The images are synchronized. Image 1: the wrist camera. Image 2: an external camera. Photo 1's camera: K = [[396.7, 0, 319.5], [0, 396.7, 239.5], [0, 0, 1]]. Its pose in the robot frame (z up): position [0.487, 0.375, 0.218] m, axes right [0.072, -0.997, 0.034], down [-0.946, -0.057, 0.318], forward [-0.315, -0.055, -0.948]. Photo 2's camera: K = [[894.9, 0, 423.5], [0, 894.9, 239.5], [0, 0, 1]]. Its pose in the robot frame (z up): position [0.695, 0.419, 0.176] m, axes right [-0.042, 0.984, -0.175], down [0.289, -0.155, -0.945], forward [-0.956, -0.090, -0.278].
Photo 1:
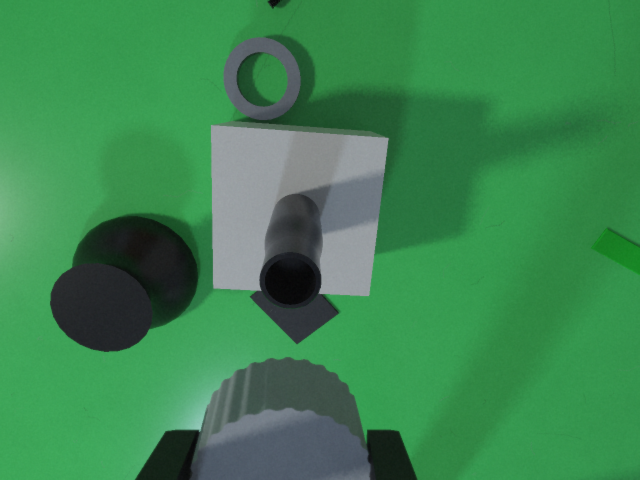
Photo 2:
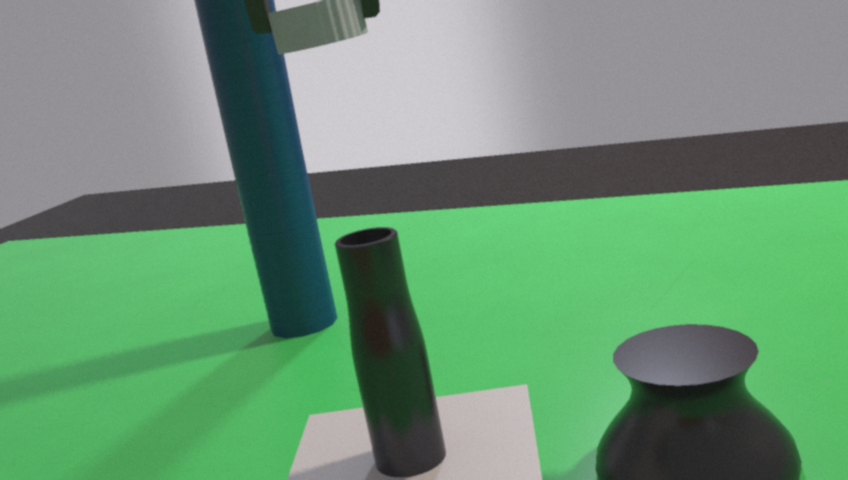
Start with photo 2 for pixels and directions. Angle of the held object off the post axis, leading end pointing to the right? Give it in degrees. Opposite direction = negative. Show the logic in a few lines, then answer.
Leading end at (323, 43)
10 mm back along its center line: (314, 8)
If it were straight, that would be at (316, 7)
The difference has a component of 1.8 px to the left
At about 3.54 px/mm, that's 1.8 / 3.54 = 0.5 mm
Its tail end leans asin(0.5 / 10) = 3° that way, so its leading end points to the right
Answer: 3
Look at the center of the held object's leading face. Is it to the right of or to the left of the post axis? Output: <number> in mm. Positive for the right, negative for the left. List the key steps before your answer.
Leading end at (323, 43), post at (365, 236)
Gap along the axis ≈ 58.8 mm
Pushed straight on, it lands at (363, 237)
Its miss has a component of 2.6 px to the left
Scale that way ≈ 3.29 px/mm
Offset = 2.6 / 3.29 = 0.8 mm
Answer: -0.8
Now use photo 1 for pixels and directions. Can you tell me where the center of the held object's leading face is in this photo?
(282, 422)
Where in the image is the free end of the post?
(290, 281)
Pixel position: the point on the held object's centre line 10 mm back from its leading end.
(282, 472)
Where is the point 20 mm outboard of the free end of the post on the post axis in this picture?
(287, 313)
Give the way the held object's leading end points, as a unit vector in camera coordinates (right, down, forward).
[-0.08, -0.32, 0.94]
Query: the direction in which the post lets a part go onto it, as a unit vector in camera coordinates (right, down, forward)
[-0.03, -0.32, 0.95]
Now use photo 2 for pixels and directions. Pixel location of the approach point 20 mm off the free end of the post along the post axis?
(352, 173)
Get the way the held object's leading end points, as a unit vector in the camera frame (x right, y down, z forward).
[0.22, 0.93, 0.28]
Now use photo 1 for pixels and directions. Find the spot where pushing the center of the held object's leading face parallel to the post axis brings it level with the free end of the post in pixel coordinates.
(293, 281)
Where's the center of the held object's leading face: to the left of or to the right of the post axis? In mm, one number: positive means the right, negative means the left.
0.8
